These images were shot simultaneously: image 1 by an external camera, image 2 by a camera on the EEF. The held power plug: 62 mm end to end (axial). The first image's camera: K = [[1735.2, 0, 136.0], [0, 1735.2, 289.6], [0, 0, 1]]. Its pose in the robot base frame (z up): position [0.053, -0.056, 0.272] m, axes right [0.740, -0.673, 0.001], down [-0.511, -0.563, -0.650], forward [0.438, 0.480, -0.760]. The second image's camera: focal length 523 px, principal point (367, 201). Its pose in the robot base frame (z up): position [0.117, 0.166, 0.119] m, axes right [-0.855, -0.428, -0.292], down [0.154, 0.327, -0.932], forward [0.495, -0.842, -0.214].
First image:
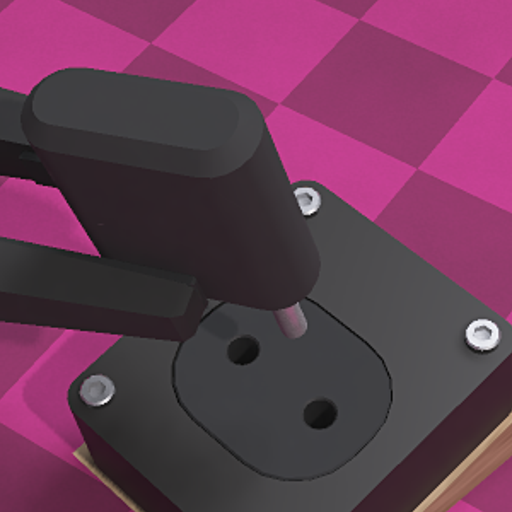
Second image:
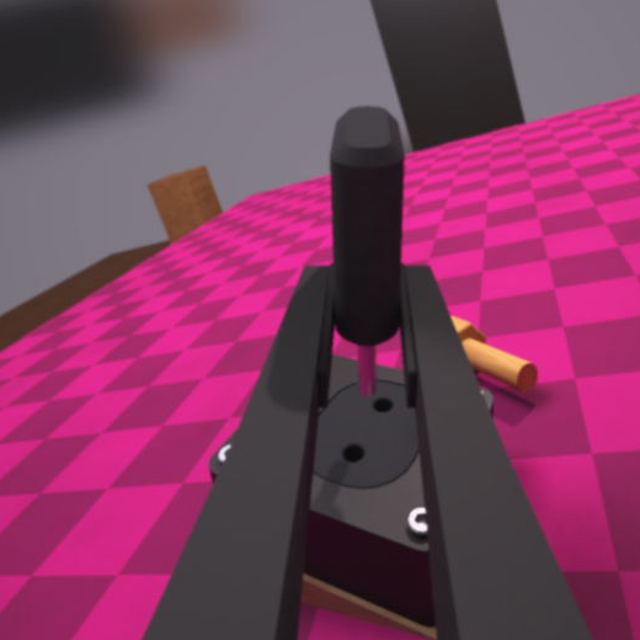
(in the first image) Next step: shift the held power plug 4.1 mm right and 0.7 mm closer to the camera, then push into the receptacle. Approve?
No. Tilt the held power plug's back end 7° right, pivoting on its tip. Turn it 25° clockwise, as seen from its back end. Then make that move, and guide it straight in.
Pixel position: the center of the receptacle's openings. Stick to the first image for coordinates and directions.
(280, 381)
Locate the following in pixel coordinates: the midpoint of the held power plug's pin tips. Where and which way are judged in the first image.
(241, 316)
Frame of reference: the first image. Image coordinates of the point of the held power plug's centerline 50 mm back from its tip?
(158, 157)
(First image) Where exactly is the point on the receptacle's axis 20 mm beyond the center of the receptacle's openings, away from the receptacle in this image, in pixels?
(268, 324)
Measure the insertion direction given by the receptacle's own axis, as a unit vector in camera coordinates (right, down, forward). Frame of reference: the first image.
[0.17, 0.51, 0.84]
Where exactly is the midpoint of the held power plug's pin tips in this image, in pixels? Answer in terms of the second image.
(367, 363)
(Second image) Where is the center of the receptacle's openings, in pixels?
(369, 427)
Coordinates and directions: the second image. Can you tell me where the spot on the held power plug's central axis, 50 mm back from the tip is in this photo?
(367, 179)
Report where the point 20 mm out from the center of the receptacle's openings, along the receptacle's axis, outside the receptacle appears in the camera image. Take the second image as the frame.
(362, 365)
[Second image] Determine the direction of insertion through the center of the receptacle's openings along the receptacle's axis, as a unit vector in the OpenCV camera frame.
[0.09, 0.94, 0.32]
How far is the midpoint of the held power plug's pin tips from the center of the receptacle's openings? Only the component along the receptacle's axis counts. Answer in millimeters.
23.4 mm
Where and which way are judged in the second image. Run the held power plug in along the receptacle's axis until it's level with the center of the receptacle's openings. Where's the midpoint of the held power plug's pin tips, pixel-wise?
(374, 437)
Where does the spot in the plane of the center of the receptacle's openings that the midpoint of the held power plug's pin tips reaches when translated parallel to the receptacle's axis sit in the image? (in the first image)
(256, 382)
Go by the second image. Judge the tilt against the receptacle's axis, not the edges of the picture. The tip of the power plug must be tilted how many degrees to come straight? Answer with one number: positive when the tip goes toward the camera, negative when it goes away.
+6°
